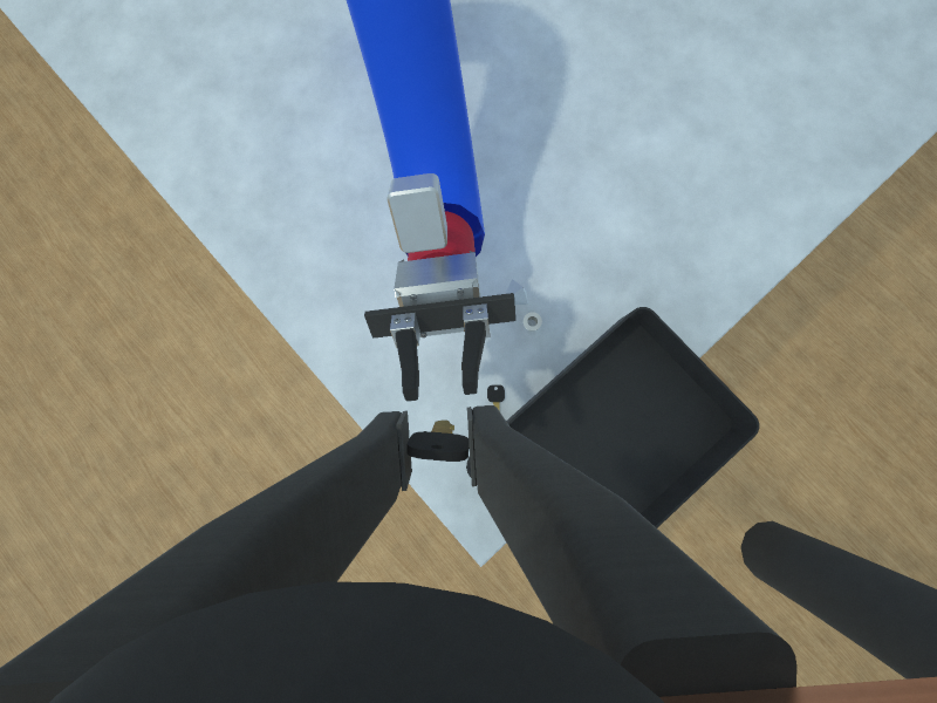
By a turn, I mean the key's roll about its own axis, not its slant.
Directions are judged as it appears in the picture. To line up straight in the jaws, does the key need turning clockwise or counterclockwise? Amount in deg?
8.3 deg counterclockwise
